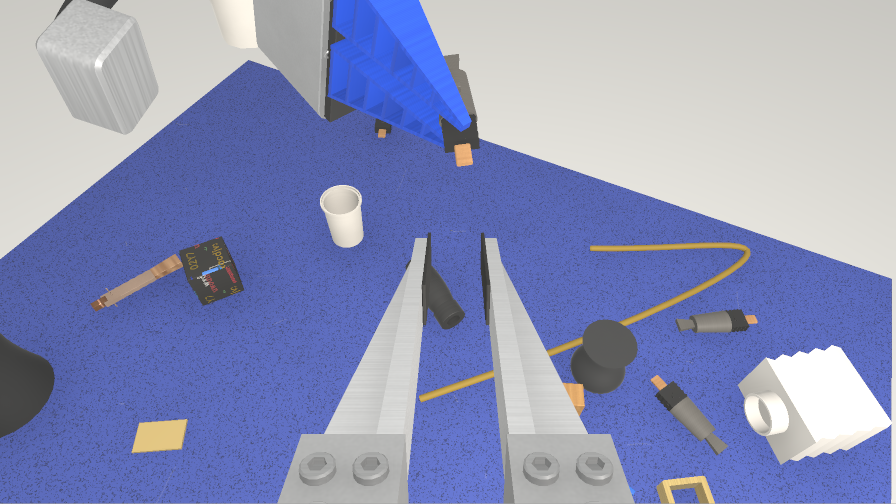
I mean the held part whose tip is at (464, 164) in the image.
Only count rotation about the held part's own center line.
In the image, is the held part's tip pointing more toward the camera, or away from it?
toward

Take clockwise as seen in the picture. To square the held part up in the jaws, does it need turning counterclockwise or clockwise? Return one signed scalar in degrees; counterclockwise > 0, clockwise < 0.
-17.6
